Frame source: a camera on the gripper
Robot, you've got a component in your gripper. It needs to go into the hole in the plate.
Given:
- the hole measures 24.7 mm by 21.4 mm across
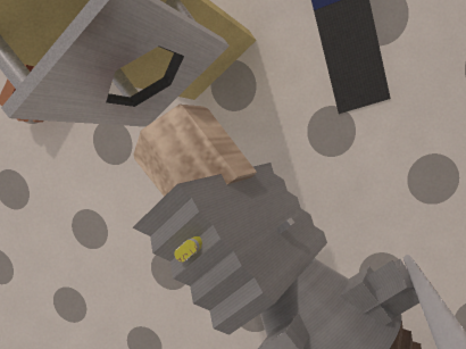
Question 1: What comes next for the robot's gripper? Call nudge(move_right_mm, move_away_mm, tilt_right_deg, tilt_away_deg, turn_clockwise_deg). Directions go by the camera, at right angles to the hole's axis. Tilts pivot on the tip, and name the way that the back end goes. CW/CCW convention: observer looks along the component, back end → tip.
nudge(3.6, 10.3, 0, 1, 4)
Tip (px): (168, 129)
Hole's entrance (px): (146, 78)
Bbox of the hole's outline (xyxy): [110, 49, 179, 104]
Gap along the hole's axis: 19.3 mm
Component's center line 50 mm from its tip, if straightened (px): (281, 275)
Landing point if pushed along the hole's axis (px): (123, 70)
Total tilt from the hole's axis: 1.2°
